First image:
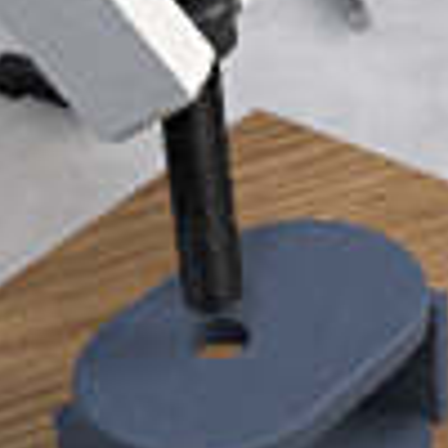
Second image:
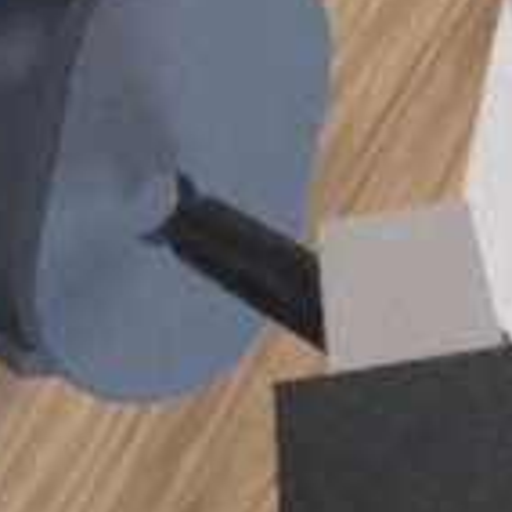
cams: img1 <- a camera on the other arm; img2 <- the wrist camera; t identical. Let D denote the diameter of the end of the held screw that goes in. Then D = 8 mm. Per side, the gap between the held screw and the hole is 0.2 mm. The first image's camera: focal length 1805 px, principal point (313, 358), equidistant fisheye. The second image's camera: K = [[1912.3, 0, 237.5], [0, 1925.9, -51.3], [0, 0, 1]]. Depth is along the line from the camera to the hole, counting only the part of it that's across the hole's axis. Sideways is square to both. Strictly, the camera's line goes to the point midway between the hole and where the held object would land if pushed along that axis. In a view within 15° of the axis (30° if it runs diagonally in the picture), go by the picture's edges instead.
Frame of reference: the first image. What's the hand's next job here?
It's lined up and straight, so slide it straight in.
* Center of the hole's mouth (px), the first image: (218, 338)
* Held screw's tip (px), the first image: (213, 298)
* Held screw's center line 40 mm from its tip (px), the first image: (182, 23)
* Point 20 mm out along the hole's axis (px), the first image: (204, 212)
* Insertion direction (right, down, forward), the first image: [0.06, 0.77, 0.63]
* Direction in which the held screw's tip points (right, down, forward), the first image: [0.06, 0.77, 0.63]
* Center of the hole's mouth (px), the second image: (165, 209)
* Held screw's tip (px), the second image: (198, 229)
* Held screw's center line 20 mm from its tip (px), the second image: (310, 296)
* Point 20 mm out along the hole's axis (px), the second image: (271, 272)
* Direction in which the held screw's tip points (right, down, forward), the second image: [-0.56, -0.21, 0.81]
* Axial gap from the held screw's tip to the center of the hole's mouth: 7 mm
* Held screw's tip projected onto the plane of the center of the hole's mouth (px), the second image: (165, 209)
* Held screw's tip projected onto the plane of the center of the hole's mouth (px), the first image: (218, 338)
